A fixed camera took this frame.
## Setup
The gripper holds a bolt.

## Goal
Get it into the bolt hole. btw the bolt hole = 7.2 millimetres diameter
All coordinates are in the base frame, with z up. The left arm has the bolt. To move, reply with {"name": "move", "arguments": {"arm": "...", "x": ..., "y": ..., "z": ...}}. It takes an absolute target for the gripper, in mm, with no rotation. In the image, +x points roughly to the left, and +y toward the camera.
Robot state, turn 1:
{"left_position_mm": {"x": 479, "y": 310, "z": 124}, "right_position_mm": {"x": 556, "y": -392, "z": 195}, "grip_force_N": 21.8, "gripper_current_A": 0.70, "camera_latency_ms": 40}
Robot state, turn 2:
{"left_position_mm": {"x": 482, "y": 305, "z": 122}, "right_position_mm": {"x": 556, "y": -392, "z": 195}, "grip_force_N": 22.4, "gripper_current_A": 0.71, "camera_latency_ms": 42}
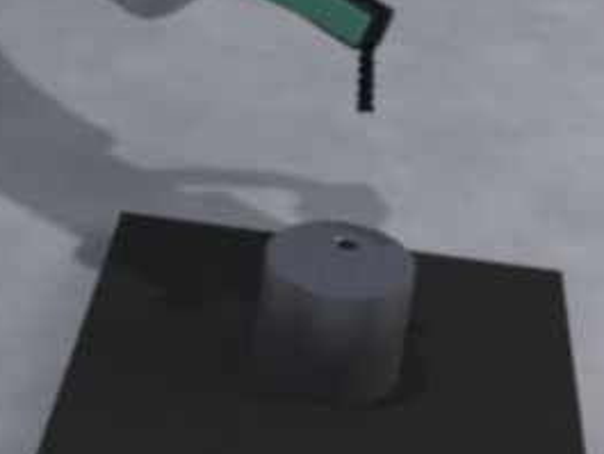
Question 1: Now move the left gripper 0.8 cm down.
{"name": "move", "arguments": {"arm": "left", "x": 482, "y": 305, "z": 114}}
